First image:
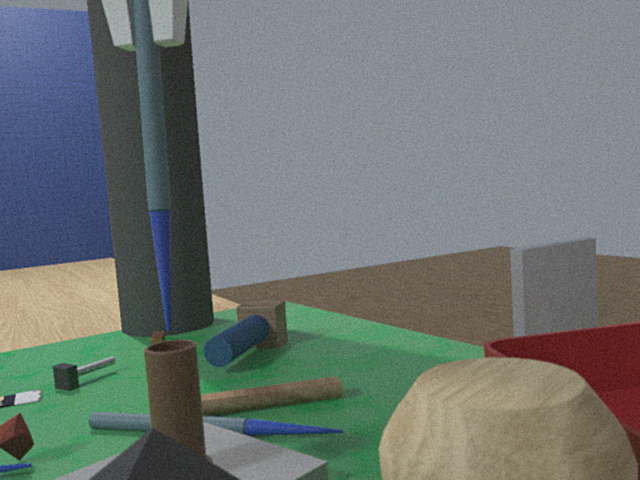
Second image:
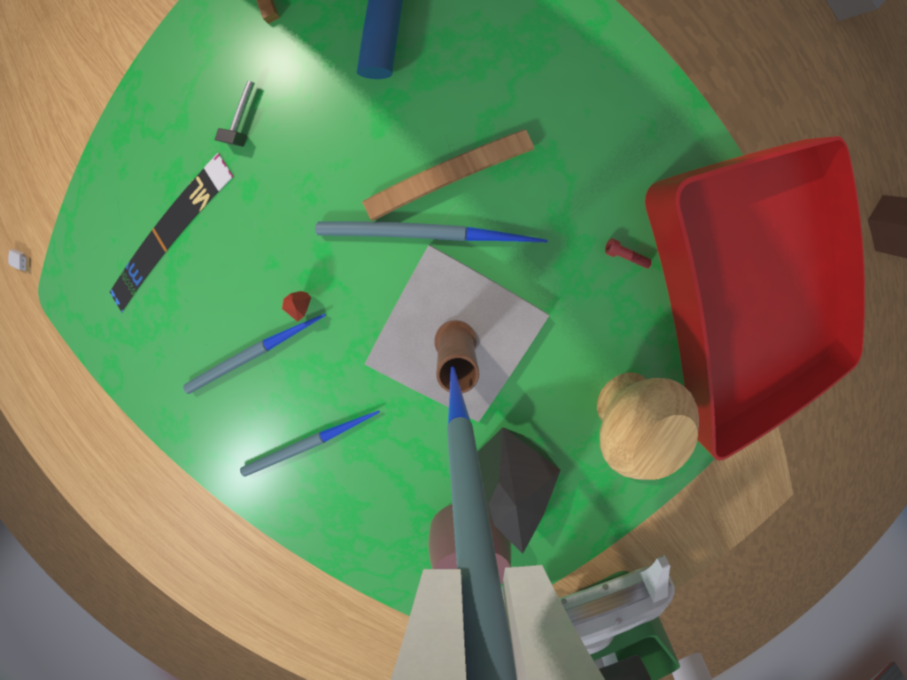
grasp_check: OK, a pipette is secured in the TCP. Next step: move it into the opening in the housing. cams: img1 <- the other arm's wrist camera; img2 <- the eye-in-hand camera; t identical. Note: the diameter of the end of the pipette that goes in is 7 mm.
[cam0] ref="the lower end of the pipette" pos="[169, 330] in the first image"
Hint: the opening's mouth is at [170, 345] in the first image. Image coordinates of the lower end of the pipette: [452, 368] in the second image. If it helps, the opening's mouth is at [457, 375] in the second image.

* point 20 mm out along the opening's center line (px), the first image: [164, 287]
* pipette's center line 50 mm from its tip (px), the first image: [157, 184]
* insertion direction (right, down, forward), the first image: [0.07, 0.99, 0.10]
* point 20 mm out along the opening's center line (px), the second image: [459, 397]
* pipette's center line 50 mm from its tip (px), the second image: [461, 444]
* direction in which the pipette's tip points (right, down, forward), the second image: [-0.05, -0.35, 0.94]
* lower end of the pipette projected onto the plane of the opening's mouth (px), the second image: [452, 364]
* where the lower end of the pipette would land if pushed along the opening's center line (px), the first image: [170, 342]
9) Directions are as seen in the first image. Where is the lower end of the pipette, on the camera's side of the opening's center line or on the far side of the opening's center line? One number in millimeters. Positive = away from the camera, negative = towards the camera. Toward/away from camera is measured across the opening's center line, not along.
5.0
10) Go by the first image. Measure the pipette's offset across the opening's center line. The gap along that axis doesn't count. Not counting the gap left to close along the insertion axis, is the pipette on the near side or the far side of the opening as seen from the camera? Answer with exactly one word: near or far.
far
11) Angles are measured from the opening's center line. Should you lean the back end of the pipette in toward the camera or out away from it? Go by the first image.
away
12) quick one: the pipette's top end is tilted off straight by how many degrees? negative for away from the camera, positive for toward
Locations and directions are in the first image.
+3°
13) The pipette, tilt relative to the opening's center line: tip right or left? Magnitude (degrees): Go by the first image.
left, 1 deg
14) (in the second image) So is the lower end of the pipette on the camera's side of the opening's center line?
yes
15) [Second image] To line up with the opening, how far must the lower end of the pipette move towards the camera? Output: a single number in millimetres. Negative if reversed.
-4.6
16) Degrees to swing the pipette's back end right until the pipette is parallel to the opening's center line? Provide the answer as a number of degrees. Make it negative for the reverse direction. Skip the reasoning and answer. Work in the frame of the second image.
-2
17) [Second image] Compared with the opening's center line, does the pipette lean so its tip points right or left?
left
